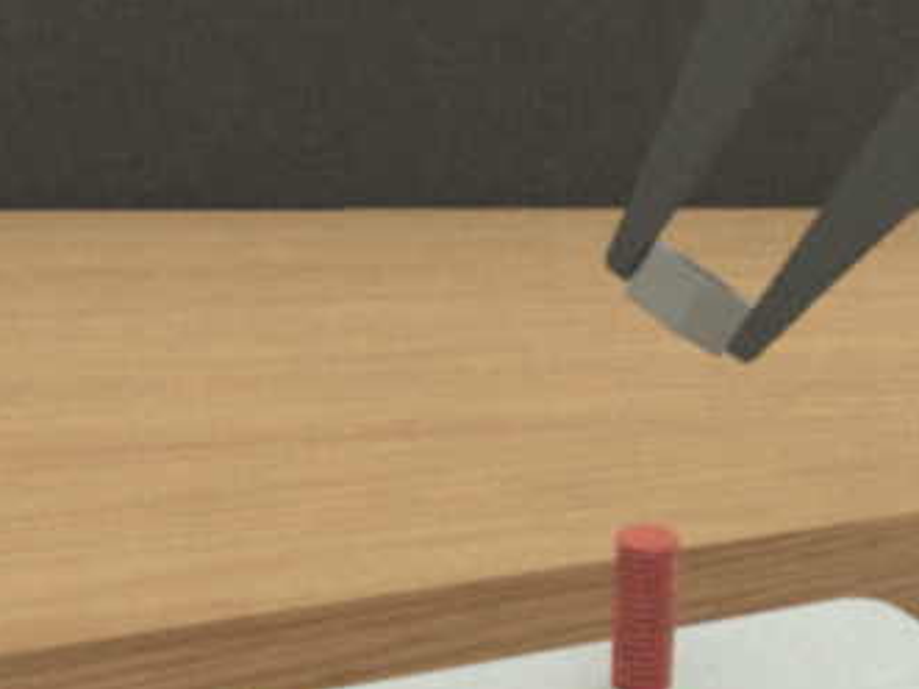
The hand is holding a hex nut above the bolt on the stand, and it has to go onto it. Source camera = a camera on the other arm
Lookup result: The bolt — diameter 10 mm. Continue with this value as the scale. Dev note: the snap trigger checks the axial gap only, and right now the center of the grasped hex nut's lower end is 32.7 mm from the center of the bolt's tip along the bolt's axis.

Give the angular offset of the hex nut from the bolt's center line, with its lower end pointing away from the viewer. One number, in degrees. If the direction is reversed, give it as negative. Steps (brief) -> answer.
If it were straight, the hex nut would be seen about 77° from end-on
It's seen about 83° from end-on
Its top leans 83 - 77 = 6° away from the viewer, so its lower end points toward the viewer
Answer: -6
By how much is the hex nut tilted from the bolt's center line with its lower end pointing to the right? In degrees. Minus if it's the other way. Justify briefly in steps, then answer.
Lower end at [671, 322]
10 mm back along its center line: [709, 263]
If it were straight, that would be at [675, 252]
The difference has a component of 35.5 px to the right
At about 7.07 px/mm, that's 35.5 / 7.07 = 5.0 mm
Its top leans asin(5.0 / 10) = 30° that way, so its lower end points to the left
Answer: -30
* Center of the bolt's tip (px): [648, 535]
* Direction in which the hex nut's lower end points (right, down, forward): [-0.56, 0.80, 0.21]
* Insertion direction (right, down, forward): [-0.07, 0.93, 0.36]
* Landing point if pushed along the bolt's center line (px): [659, 536]
